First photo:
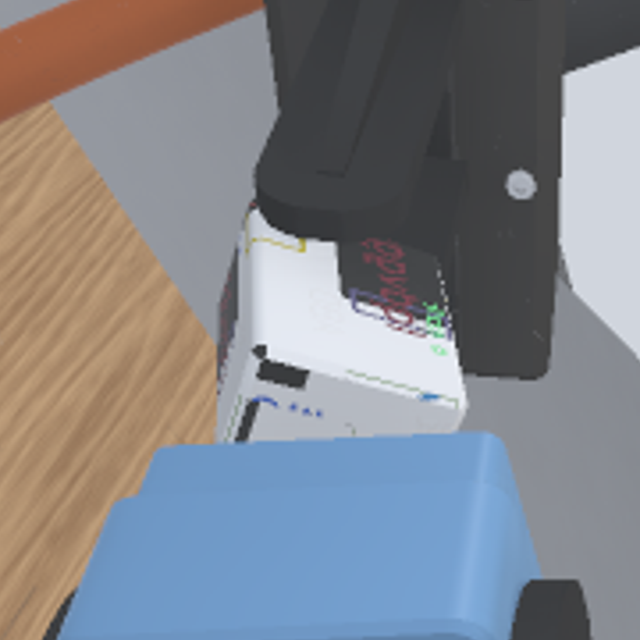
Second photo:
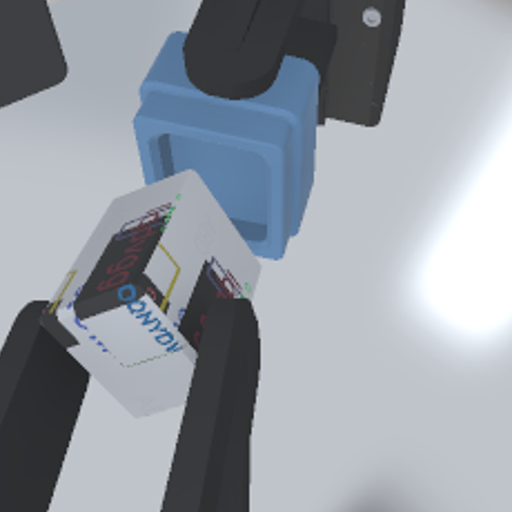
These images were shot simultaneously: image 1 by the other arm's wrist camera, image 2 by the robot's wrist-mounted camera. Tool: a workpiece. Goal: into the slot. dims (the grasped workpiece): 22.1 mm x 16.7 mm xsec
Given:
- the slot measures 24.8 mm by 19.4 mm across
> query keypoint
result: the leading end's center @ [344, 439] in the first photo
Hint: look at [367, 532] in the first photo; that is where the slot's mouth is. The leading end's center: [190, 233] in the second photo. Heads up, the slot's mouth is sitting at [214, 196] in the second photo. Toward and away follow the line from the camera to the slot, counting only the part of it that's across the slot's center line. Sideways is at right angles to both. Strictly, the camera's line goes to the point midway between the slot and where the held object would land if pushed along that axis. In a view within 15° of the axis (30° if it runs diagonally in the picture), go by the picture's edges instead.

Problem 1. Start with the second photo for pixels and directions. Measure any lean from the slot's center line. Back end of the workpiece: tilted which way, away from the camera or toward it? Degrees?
Toward the camera, 15°

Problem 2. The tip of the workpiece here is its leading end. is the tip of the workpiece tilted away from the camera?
yes

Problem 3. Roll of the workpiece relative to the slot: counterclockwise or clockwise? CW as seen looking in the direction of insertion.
Counterclockwise

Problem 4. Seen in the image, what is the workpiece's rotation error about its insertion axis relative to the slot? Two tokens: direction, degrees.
anticlockwise 33

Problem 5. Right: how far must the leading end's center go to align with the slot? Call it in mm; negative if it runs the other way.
1

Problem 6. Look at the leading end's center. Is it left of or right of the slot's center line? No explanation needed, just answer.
Left

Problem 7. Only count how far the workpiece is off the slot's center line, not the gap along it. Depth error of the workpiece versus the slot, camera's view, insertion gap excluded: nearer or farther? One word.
nearer

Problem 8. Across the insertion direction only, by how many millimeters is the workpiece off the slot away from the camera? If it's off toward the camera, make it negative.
-5 mm

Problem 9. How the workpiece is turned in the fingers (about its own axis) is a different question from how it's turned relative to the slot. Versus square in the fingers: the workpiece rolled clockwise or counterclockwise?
Counterclockwise

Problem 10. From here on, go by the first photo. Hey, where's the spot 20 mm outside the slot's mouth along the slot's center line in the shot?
[398, 397]

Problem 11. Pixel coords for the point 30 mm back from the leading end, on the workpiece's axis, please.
[330, 290]

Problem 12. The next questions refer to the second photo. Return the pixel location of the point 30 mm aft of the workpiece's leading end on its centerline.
[139, 350]

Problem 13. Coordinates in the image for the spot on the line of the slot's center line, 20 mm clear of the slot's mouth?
[181, 277]

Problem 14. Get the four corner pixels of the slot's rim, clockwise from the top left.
[153, 135], [264, 158], [266, 248], [170, 229]

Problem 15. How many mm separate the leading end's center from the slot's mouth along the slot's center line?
14 mm

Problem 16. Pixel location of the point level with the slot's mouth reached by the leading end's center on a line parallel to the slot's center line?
[213, 178]

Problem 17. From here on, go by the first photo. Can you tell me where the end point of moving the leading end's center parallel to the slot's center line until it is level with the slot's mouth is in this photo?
[319, 536]

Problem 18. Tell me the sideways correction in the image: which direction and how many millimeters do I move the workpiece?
Right, 4 mm

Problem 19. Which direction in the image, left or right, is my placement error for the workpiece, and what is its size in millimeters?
Left, 4 mm
